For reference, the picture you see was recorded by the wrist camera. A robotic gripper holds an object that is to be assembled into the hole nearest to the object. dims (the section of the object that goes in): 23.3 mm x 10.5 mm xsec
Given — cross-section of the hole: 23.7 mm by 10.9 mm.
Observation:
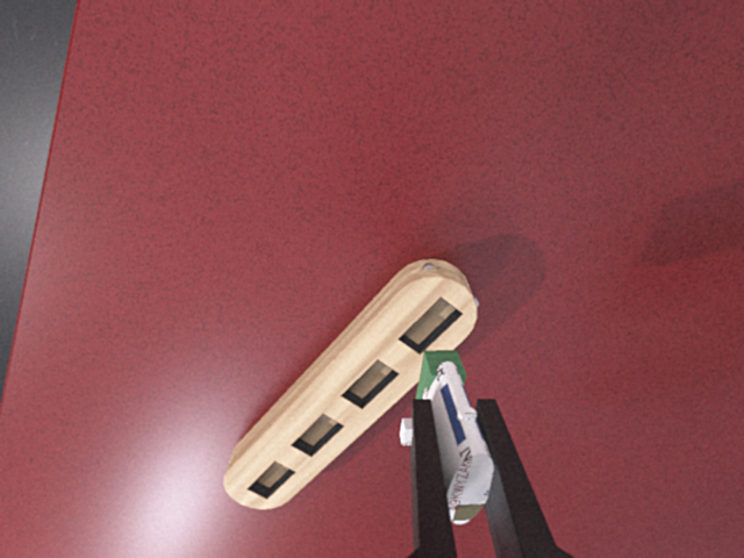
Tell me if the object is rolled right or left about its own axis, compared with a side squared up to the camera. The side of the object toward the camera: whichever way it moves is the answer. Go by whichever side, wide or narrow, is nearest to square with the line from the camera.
right
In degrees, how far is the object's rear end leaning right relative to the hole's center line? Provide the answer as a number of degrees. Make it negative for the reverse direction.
+5
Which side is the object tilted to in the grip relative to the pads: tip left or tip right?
left
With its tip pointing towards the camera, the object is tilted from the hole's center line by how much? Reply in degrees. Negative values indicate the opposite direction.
+5
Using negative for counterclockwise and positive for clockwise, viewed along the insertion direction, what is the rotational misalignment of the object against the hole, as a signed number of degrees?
-35°
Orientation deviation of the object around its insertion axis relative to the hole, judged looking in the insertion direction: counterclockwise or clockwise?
counterclockwise
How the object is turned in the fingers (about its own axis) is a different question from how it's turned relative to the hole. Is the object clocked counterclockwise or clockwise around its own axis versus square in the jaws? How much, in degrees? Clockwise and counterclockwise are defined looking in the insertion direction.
4° clockwise
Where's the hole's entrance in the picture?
x=430, y=326
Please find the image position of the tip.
x=434, y=376
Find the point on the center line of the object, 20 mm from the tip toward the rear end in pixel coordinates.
x=449, y=424
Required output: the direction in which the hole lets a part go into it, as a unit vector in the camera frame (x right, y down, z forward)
[0.00, -0.45, 0.89]
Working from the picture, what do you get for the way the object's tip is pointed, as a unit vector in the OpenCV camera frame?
[-0.10, -0.51, 0.85]
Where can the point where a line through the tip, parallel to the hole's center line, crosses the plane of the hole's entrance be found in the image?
x=425, y=327
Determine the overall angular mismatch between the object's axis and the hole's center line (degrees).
7
